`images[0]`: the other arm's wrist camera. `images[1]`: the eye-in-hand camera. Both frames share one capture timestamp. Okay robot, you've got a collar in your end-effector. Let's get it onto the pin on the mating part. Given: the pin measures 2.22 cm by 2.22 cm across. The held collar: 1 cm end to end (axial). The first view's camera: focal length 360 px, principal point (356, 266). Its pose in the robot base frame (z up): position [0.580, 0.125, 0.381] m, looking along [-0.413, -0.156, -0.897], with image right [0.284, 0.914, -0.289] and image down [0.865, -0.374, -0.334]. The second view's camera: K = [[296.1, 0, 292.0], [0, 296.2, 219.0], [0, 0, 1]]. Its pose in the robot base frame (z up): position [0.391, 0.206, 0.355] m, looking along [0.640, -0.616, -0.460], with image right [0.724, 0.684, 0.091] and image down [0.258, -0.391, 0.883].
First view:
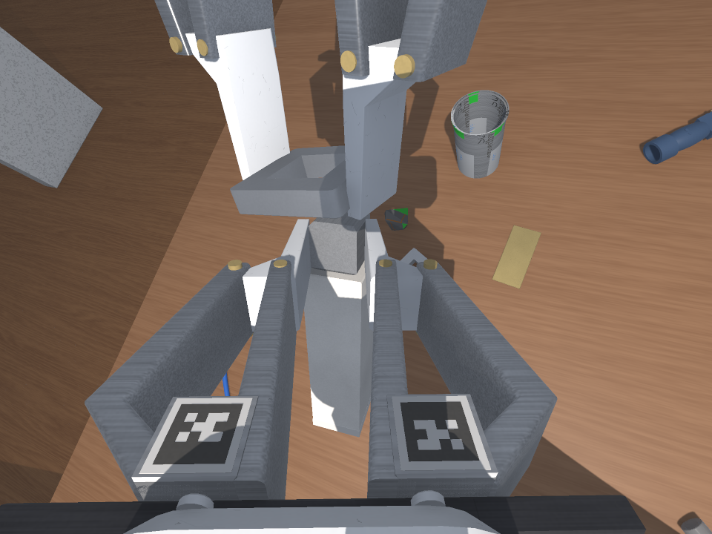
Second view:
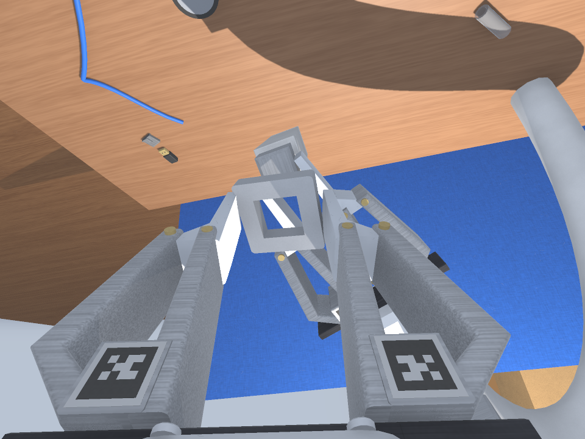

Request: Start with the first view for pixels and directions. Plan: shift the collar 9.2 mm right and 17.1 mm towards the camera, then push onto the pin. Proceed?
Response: No. That move goes the wrong way. Swing the collar's back end 11° right and 3° away from the camera, pivoting on its leading end. Turn it 9° counterclockwise, as seen from its back end. Move the collar 9.2 mm right and 17.1 mm away from the camera. Then slide it straight on.
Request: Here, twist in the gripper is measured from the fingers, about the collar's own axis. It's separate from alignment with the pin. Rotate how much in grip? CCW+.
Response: -10°
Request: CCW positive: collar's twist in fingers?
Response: +10°
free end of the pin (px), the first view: (340, 215)
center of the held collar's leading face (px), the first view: (317, 189)
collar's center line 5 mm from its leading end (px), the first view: (313, 177)
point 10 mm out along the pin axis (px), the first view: (339, 194)
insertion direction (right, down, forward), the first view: [-0.01, 0.87, 0.50]
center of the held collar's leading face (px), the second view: (282, 210)
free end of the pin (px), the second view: (277, 170)
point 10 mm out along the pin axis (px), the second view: (276, 174)
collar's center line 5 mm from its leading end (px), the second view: (280, 214)
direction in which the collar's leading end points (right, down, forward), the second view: [0.16, -0.50, 0.85]
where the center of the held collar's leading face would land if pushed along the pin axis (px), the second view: (284, 200)
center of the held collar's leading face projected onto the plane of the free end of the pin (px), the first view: (319, 232)
